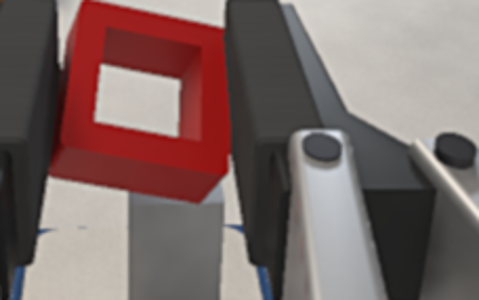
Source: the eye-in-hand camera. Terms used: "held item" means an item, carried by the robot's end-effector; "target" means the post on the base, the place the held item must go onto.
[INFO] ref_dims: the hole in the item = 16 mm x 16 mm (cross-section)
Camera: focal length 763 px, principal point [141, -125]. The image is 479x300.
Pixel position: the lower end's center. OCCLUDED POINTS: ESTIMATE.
[131, 115]
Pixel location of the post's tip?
[173, 169]
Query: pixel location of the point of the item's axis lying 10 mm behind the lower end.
[148, 86]
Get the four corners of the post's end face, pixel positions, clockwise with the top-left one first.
[126, 140], [213, 138], [225, 202], [128, 204]
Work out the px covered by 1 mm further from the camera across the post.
4.1
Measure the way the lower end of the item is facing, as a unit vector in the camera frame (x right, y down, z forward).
[-0.27, 0.66, 0.70]
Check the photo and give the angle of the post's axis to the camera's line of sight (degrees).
49
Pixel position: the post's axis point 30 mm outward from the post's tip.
[176, 13]
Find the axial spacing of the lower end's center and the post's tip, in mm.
11.6
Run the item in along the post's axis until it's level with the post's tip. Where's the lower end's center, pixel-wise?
[131, 173]
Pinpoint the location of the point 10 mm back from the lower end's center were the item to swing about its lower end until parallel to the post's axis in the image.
[131, 62]
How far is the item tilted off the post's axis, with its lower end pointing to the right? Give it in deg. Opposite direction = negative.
-16
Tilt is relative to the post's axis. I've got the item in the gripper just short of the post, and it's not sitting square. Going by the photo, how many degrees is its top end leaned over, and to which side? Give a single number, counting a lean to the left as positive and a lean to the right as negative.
-16°
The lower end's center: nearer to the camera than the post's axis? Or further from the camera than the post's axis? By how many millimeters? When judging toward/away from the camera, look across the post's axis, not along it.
1.0 mm nearer
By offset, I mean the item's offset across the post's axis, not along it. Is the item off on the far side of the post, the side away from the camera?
No
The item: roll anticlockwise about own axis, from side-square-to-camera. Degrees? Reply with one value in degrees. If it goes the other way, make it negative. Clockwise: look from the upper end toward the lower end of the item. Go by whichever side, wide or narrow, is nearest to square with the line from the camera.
24
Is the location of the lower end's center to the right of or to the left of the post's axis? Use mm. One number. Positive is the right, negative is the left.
-7.1
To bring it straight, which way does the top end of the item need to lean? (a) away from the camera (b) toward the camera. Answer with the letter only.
a
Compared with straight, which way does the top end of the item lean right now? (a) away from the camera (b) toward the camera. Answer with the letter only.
b
